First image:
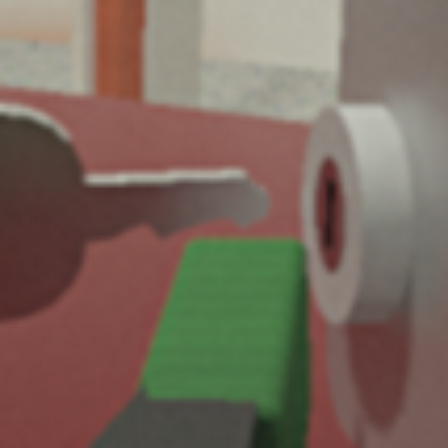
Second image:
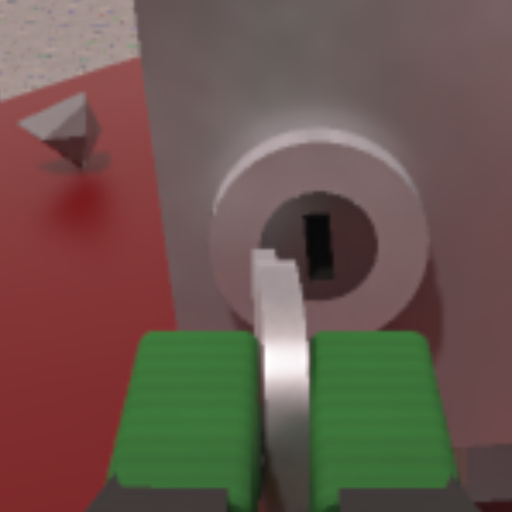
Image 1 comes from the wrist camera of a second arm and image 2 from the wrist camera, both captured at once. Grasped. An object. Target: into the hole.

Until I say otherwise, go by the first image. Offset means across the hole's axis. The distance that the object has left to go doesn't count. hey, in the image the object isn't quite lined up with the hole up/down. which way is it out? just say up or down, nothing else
up

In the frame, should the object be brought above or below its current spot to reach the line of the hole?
Below

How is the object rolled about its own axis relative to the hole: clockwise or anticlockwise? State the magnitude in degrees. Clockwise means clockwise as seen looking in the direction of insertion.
5° clockwise

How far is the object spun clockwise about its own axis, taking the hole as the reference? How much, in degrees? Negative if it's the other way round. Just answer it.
5

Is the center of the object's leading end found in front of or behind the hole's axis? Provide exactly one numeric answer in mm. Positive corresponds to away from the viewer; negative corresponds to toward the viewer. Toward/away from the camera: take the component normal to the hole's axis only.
6.1

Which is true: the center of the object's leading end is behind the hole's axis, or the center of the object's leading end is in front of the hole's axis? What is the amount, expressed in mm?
6.1 mm behind

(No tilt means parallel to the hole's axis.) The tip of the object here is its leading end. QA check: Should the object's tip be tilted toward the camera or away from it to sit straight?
The tip should be tilted 3° toward the camera.

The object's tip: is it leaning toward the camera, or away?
away
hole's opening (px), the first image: [329, 214]
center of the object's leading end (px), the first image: [266, 202]
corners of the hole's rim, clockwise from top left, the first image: [328, 177], [335, 183], [331, 252], [324, 245]
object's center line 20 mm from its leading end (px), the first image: [97, 210]
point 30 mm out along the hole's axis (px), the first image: [65, 224]
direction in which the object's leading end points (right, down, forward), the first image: [0.93, -0.07, 0.36]
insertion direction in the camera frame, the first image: [0.95, -0.05, 0.31]
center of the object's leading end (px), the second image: [262, 271]
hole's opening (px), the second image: [318, 247]
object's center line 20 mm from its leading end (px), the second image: [271, 348]
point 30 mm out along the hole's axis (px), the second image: [326, 363]
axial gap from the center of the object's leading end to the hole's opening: 6.0 mm
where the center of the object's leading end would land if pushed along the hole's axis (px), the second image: [263, 251]
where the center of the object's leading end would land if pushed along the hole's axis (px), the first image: [315, 201]
